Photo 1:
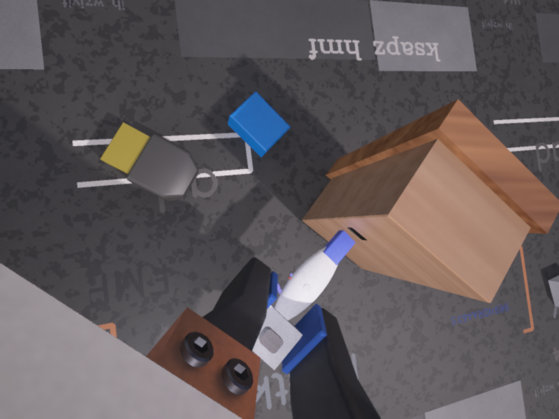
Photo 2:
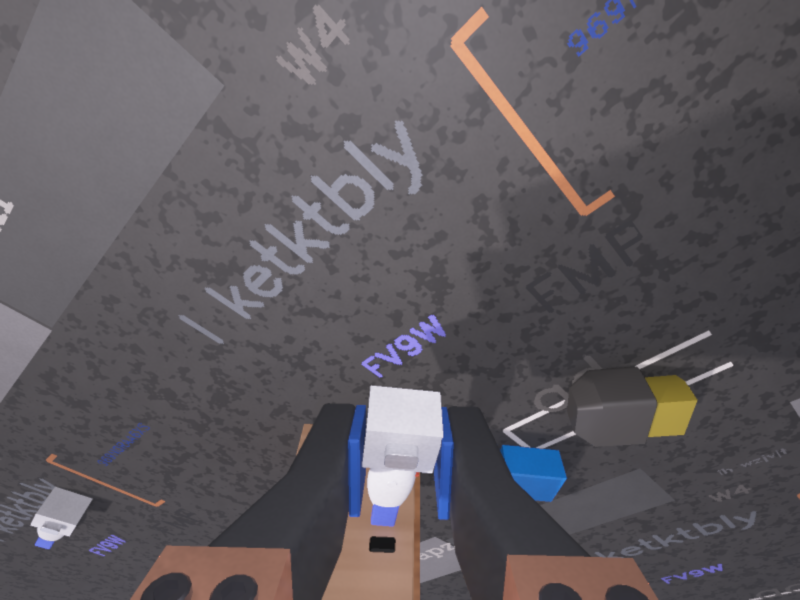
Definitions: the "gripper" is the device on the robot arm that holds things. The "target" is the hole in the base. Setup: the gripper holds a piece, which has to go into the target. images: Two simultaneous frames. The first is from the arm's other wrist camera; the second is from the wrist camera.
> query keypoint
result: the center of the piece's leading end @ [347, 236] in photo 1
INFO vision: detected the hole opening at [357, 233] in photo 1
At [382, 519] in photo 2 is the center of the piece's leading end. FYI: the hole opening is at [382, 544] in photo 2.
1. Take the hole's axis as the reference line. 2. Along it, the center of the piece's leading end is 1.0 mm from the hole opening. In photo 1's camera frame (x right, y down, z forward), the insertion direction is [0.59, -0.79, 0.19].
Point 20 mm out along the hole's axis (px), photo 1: [325, 280]
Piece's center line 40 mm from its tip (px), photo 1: [275, 320]
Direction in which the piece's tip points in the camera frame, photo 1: [0.67, -0.71, 0.21]
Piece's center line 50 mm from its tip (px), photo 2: [404, 414]
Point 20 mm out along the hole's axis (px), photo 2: [381, 510]
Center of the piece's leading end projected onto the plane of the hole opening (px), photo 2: [383, 521]
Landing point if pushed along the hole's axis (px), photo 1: [348, 233]

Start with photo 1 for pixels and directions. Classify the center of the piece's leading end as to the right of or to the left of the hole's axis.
Left

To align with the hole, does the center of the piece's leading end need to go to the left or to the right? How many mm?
Right, 2.4 mm

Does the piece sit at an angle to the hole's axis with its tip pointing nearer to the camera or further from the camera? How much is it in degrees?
Further, 2 deg

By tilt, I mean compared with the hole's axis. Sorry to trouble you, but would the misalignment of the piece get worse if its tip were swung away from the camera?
Yes

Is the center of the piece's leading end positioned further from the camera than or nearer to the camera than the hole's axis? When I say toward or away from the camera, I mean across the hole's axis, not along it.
Further

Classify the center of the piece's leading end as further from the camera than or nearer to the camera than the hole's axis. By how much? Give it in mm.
Further, 6.1 mm

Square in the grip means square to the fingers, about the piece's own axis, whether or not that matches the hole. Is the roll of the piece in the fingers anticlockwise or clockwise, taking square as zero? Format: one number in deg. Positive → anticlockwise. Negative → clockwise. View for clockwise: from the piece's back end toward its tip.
0

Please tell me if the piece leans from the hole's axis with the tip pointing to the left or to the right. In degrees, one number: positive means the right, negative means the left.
+6

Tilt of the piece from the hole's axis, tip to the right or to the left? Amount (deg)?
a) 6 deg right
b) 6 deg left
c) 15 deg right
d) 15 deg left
a
